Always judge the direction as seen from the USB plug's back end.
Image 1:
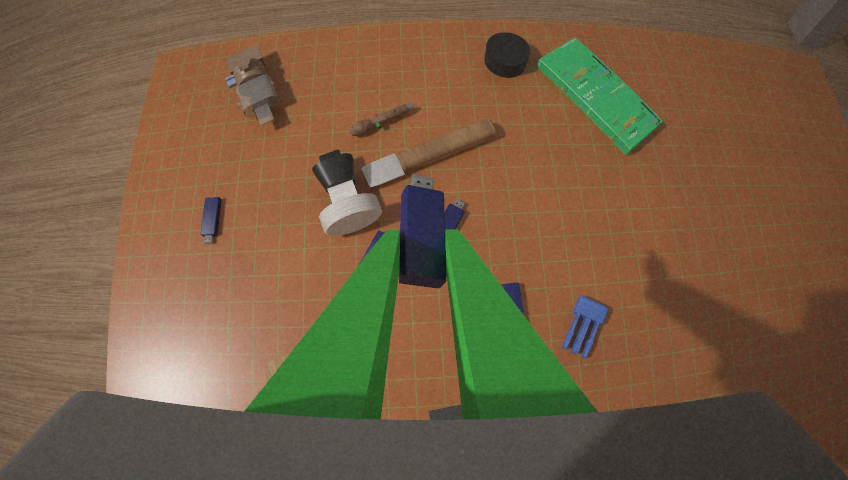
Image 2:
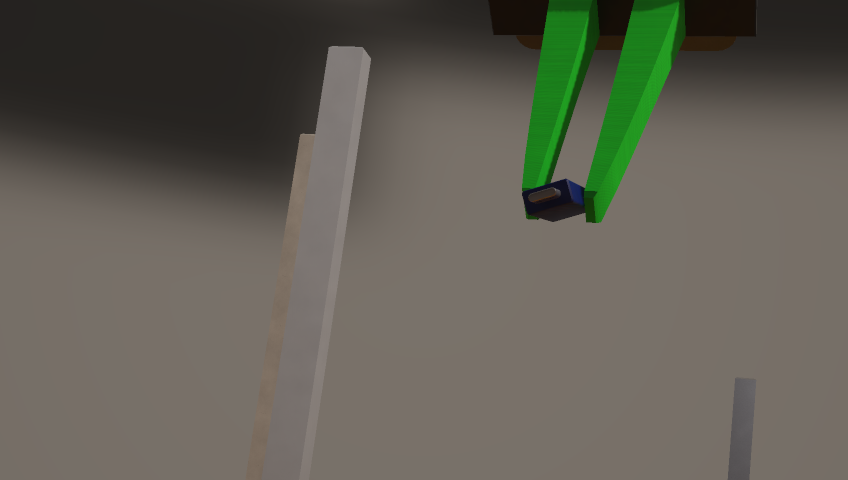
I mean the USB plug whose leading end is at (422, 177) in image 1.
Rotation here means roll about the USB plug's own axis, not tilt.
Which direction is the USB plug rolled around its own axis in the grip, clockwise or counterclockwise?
clockwise
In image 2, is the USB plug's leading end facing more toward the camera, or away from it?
toward
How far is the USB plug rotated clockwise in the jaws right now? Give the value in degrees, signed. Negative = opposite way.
+19
